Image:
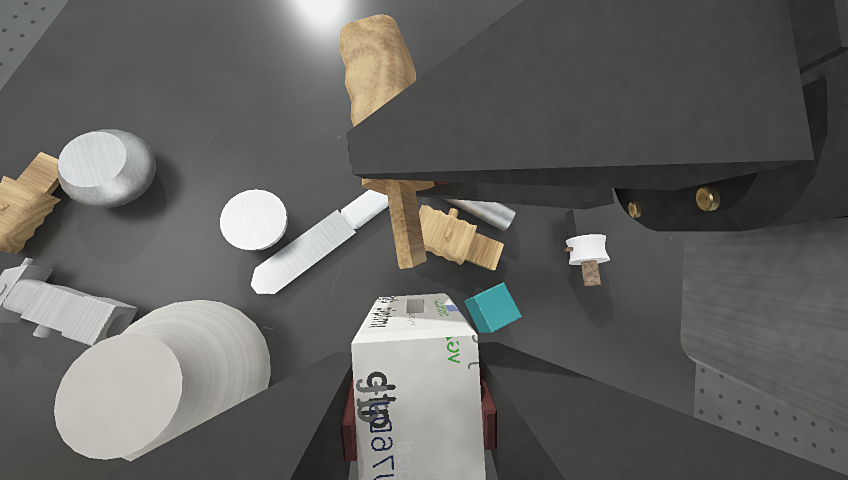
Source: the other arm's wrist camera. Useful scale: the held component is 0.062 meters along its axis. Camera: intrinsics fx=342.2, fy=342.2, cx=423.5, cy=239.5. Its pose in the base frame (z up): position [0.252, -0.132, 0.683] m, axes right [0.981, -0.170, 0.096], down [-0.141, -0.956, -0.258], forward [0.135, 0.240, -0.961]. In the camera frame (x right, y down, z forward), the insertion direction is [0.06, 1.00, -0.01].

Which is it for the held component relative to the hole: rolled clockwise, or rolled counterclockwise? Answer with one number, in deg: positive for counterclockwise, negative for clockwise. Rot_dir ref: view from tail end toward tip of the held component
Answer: -13
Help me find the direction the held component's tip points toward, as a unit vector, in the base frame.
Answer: [0.02, -0.97, -0.23]
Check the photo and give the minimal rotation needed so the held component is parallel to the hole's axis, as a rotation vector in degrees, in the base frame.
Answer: [1, 1, -6]
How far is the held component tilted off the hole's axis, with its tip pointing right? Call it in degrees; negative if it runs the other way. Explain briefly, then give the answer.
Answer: Tip at (414, 264)
50 mm back along its center line: (385, 89)
If it were straight, that would be at (404, 87)
The difference has a component of 18.8 px left
At about 3.56 px/mm, that's 18.8 / 3.56 = 5.3 mm
Its tail end leans asin(5.3 / 50) = 6° that way, so its tip points right
=> 6
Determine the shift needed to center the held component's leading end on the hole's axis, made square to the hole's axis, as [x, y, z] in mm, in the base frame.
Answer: [-0.4, -0.4, 1.7]
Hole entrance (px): (415, 305)
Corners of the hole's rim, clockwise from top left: (407, 299), (423, 298), (427, 312), (406, 313)
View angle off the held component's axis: 86°
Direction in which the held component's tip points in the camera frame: [0.16, 0.99, 0.00]
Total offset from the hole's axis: 1.8 mm
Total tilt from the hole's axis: 6°
